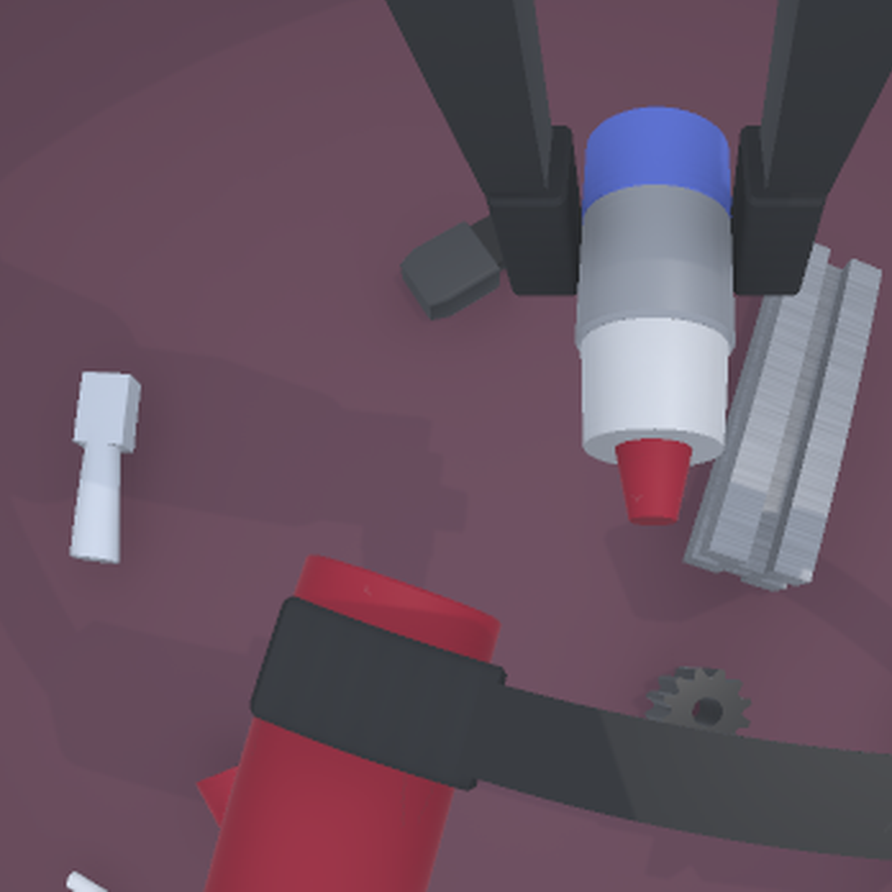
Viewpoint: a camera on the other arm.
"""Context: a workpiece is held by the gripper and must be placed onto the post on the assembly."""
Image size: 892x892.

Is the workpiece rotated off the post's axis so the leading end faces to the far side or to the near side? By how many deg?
Far side, 1.1°
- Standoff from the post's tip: 8.3 mm
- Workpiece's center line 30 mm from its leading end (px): (319, 876)
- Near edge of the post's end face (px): (656, 516)
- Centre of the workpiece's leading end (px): (404, 590)
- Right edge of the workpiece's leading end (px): (502, 621)
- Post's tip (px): (652, 521)
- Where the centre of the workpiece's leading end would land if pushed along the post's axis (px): (412, 507)
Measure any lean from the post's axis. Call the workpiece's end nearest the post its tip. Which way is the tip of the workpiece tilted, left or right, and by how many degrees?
Right, 12.4 degrees
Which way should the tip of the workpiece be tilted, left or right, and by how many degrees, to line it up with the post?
Left, 12.4 degrees
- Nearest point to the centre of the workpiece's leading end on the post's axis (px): (651, 605)
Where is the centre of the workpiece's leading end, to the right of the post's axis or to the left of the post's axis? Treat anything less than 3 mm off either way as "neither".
Left
